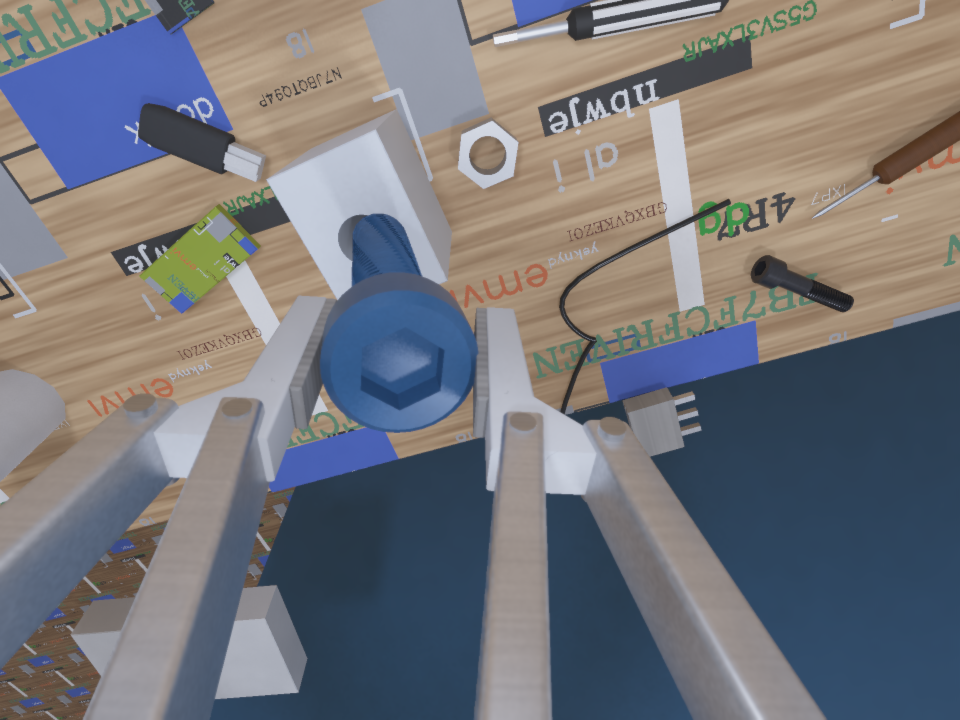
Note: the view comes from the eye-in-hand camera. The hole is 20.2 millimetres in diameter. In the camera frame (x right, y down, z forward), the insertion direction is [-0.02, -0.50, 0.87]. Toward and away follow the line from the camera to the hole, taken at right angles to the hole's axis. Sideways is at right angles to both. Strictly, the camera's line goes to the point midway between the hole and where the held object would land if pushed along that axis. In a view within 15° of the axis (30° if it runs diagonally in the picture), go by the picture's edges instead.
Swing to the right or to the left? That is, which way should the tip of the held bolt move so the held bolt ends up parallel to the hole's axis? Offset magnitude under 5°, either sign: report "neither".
right

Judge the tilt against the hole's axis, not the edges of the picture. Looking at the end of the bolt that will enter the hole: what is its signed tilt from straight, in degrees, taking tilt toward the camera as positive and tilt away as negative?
-8.8°

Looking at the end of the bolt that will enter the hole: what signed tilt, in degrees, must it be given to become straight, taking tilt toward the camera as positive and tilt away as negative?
8.8°

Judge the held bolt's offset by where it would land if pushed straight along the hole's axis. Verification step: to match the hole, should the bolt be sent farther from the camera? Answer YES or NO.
YES

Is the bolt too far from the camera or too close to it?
Too close to the camera, by 8 mm.
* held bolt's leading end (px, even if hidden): (380, 239)
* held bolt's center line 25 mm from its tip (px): (383, 257)
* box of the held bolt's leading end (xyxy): [354, 214, 405, 264]
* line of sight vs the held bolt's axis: 13.3°
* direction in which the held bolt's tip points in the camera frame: [-0.20, -0.42, 0.88]
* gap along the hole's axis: 13 mm
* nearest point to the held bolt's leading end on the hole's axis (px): (358, 251)
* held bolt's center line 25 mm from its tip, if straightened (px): (369, 263)
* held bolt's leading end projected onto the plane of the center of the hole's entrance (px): (384, 228)
